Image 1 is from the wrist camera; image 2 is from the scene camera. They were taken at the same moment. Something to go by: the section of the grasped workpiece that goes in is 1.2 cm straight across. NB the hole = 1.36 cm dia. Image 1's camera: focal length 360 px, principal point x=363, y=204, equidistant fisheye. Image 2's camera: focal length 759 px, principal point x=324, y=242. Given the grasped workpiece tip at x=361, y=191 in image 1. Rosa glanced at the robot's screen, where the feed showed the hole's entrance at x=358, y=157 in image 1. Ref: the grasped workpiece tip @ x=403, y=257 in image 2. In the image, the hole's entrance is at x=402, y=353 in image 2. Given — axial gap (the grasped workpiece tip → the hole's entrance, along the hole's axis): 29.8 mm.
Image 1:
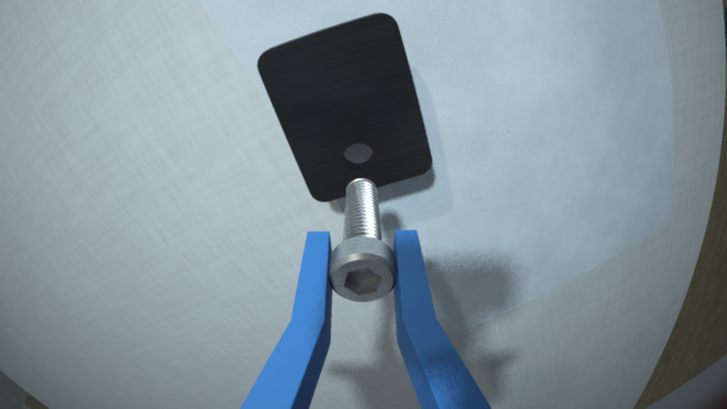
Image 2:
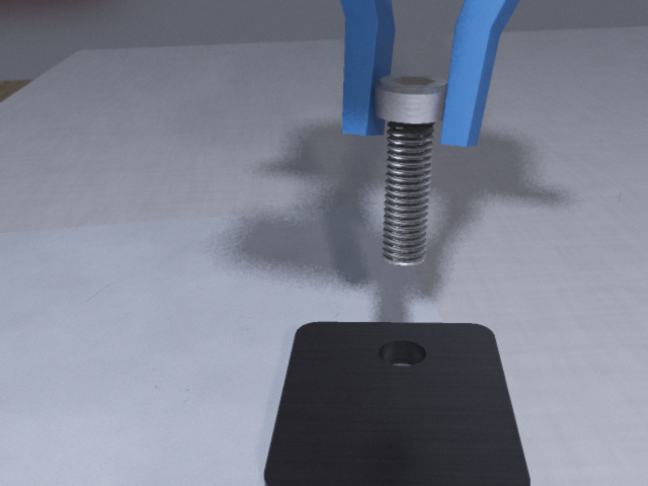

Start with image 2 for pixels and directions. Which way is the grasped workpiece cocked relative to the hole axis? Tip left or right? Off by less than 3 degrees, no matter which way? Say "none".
none
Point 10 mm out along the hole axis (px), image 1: x=359, y=167
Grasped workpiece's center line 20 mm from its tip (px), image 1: x=362, y=222
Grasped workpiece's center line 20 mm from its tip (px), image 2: x=407, y=187
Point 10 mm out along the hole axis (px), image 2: x=402, y=322
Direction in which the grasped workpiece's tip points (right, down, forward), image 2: [-0.01, 0.91, 0.41]
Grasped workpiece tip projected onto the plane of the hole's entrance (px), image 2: x=402, y=353
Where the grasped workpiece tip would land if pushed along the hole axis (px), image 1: x=358, y=157
